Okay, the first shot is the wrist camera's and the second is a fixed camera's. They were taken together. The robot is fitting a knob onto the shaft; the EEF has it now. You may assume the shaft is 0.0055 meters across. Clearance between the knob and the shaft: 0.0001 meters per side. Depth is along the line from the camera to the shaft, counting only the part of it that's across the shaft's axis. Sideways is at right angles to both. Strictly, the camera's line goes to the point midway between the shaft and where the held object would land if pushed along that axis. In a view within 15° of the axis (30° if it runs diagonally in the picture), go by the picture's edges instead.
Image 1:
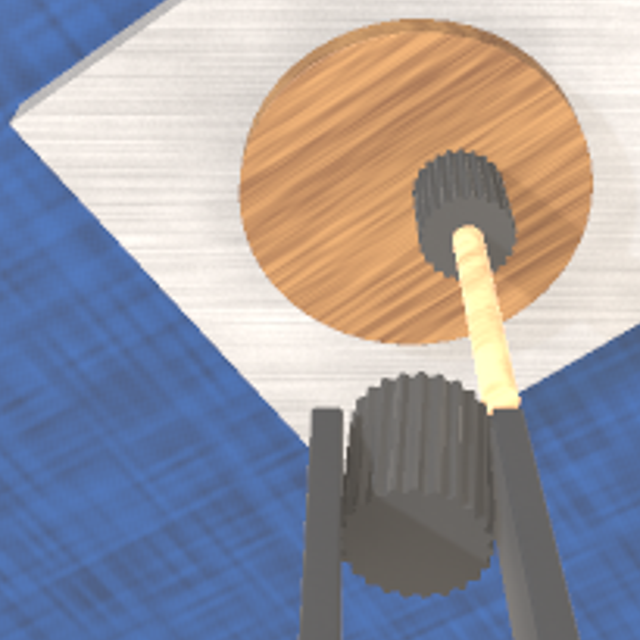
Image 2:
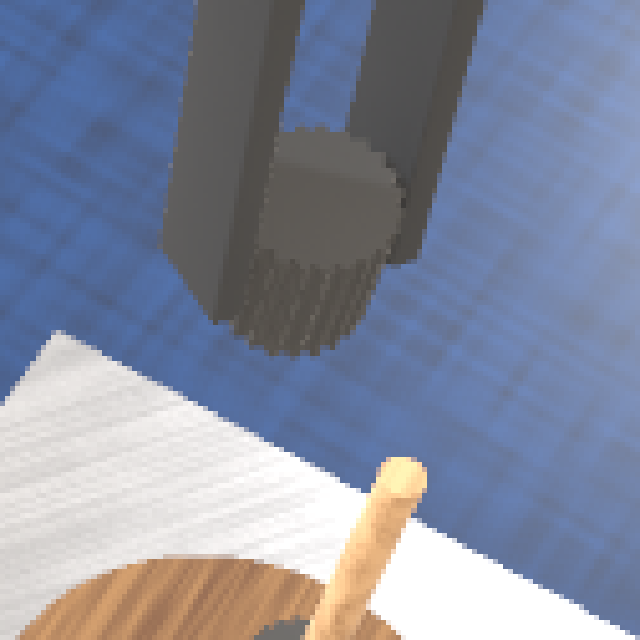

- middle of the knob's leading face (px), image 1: (421,425)
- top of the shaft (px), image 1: (500,401)
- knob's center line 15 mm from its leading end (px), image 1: (416,519)
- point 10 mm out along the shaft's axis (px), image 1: (509,446)
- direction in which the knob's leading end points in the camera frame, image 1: [0.09, -0.52, 0.85]
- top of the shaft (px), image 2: (403,476)
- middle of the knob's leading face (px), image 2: (286,287)
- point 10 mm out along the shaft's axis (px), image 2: (426,428)
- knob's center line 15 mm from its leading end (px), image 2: (312,215)
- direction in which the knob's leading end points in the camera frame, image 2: [-0.03, 0.42, 0.91]
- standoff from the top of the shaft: 24 mm
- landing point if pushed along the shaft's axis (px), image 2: (241,410)
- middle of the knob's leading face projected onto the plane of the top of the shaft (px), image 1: (409,318)
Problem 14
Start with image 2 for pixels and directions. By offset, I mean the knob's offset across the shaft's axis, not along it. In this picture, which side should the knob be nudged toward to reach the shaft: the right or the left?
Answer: It should be nudged toward the right.
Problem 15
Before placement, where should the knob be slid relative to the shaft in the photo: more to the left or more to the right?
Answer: It should be slid more to the right.
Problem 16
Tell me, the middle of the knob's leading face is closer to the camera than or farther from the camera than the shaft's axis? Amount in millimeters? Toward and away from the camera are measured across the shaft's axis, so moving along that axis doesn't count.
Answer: 0 mm
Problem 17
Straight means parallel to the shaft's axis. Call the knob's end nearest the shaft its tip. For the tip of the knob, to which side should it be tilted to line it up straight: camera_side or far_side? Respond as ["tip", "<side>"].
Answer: ["tip", "camera_side"]
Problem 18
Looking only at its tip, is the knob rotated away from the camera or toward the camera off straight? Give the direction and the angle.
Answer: Away from the camera, 8°
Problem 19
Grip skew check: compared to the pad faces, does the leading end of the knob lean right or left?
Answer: right
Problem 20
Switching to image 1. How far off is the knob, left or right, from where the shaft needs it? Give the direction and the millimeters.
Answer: 11 mm left
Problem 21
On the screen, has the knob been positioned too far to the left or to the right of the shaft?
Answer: It has been positioned too far to the left.
